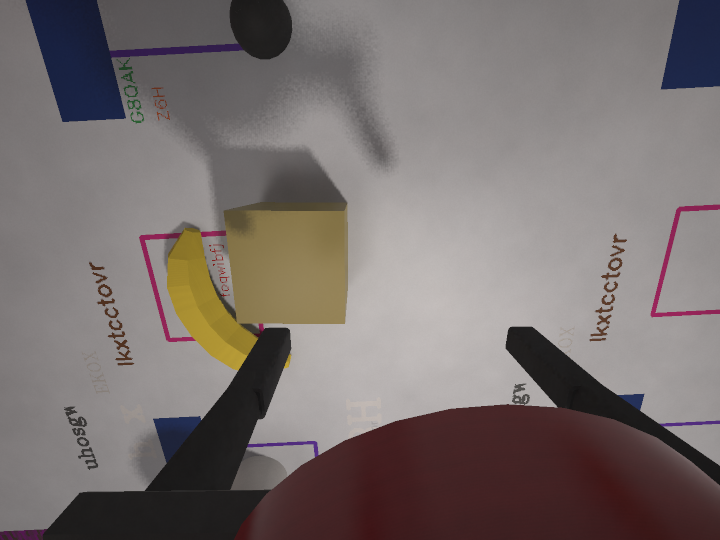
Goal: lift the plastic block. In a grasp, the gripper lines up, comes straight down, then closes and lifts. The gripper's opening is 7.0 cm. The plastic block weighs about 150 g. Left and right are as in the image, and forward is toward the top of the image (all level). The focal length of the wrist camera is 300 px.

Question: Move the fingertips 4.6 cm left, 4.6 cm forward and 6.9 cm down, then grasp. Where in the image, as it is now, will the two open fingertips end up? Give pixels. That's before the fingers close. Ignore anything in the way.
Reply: (221, 186) and (362, 186)

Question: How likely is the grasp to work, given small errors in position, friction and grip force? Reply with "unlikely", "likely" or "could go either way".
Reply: unlikely

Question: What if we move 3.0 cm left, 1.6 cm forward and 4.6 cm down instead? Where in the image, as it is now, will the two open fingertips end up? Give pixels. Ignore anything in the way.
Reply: (244, 255) and (398, 255)

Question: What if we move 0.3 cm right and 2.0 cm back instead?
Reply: (302, 390) and (505, 389)
